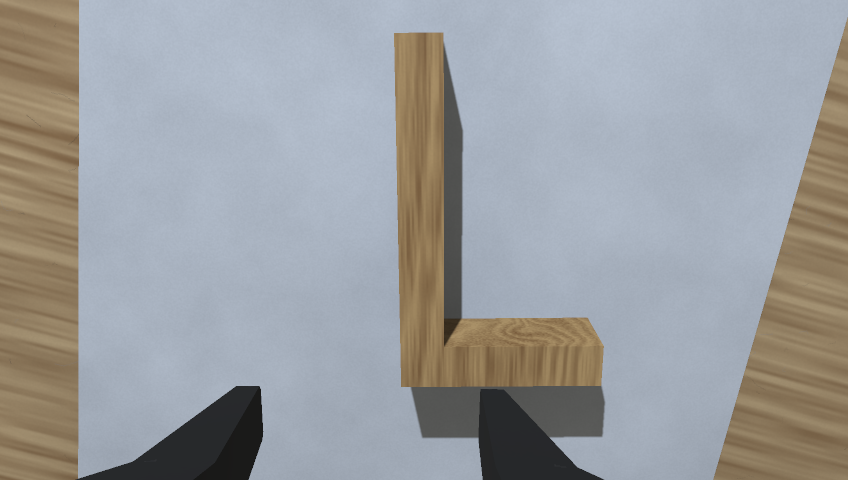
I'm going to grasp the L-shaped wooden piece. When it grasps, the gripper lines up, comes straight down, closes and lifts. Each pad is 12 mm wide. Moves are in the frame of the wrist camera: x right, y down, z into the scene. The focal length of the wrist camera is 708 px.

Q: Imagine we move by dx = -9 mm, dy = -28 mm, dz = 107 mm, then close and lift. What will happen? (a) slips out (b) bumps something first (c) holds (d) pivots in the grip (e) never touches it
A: b

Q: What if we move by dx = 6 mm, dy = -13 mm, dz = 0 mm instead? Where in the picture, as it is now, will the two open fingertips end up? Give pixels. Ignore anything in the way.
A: (294, 342) and (511, 345)

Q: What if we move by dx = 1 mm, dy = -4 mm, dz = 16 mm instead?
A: (282, 372) and (476, 375)

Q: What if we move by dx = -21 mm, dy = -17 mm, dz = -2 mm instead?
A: (153, 326) and (373, 329)

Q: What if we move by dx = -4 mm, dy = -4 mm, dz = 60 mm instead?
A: (295, 346) and (447, 348)
